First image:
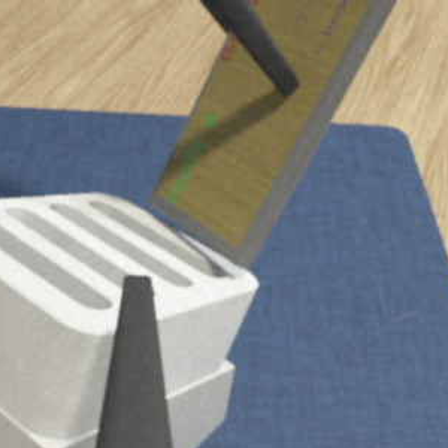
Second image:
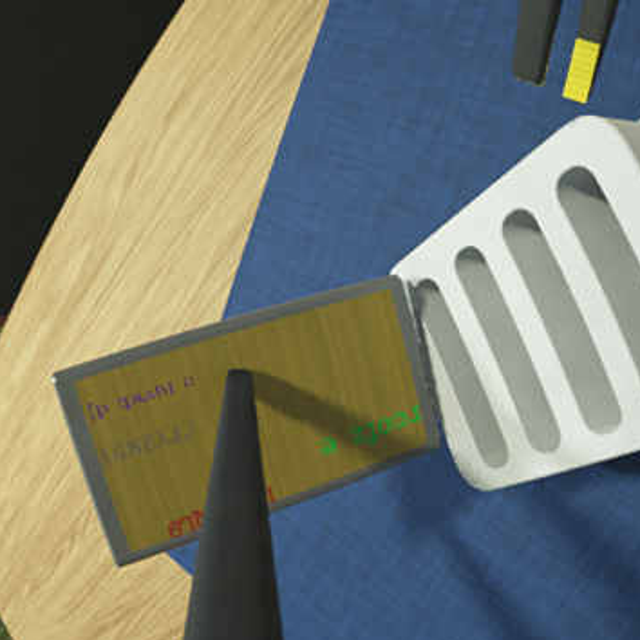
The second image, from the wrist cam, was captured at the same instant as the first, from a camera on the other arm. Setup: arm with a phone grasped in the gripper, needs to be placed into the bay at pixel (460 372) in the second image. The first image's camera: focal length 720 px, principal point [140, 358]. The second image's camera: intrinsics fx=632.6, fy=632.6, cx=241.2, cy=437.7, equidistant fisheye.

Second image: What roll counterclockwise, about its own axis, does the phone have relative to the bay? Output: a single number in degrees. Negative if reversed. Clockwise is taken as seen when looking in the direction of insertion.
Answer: -17
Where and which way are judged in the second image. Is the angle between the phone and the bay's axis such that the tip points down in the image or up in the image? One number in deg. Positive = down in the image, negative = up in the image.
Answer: 0
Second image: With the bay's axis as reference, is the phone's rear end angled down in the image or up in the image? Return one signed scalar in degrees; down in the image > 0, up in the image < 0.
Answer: 0
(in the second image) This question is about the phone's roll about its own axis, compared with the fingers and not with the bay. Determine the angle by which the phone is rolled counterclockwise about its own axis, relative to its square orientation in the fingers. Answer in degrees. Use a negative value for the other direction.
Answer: 29
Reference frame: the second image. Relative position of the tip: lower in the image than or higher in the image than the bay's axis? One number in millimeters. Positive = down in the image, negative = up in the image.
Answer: -7
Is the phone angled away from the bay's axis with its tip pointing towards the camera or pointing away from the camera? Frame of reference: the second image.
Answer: Towards
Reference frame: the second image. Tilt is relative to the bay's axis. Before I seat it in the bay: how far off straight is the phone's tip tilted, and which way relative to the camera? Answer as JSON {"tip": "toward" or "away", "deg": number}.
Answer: {"tip": "toward", "deg": 11}
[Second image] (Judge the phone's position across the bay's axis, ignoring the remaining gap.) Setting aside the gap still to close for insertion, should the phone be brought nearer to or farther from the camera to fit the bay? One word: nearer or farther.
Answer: nearer
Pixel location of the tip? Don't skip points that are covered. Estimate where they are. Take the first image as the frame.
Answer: [194, 234]
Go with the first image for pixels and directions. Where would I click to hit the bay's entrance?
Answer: [154, 237]
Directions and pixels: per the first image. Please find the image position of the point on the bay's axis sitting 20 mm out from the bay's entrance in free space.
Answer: [174, 181]
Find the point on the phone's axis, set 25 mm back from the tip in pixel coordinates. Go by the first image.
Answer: [229, 167]
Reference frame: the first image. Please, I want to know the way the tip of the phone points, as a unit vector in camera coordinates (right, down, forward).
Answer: [-0.44, 0.84, 0.33]
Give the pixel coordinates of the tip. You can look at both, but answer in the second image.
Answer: [417, 362]
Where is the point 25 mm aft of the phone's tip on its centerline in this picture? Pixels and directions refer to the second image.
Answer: [344, 386]
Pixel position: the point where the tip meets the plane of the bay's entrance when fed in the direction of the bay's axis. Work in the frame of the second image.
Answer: [427, 359]
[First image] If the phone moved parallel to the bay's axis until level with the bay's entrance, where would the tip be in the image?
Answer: [190, 245]
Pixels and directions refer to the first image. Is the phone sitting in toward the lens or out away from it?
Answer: out
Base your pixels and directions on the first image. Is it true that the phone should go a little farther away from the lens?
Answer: No
